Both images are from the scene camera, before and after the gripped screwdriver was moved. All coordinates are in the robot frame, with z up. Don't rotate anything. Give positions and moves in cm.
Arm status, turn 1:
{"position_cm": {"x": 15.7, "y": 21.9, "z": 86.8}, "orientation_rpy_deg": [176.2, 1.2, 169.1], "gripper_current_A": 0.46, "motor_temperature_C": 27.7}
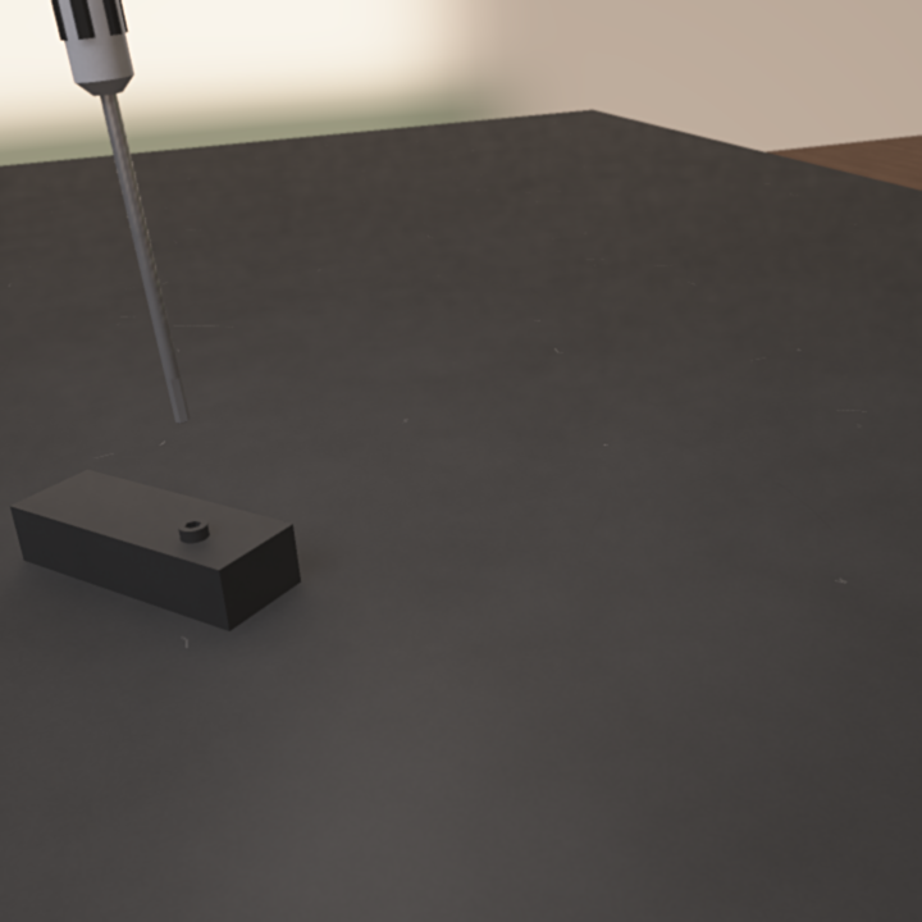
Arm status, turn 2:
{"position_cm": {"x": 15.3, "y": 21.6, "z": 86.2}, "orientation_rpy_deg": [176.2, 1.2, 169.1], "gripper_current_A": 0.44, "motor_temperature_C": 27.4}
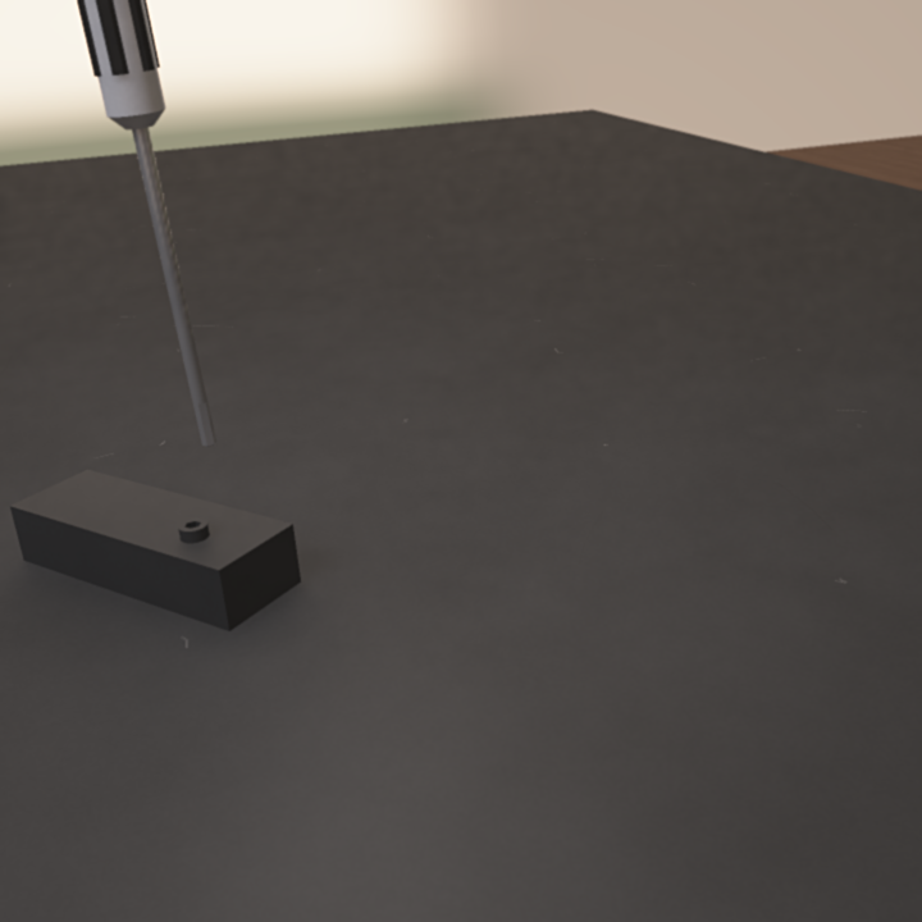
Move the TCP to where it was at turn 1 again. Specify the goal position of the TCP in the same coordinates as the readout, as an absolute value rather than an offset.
{"x": 15.7, "y": 21.9, "z": 86.8}
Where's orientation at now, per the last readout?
[176.2, 1.2, 169.1]
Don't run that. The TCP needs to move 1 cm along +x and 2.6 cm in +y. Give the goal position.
{"x": 16.3, "y": 24.2, "z": 86.2}
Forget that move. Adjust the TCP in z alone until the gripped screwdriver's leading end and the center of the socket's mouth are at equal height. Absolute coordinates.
{"x": 15.3, "y": 21.6, "z": 84.7}
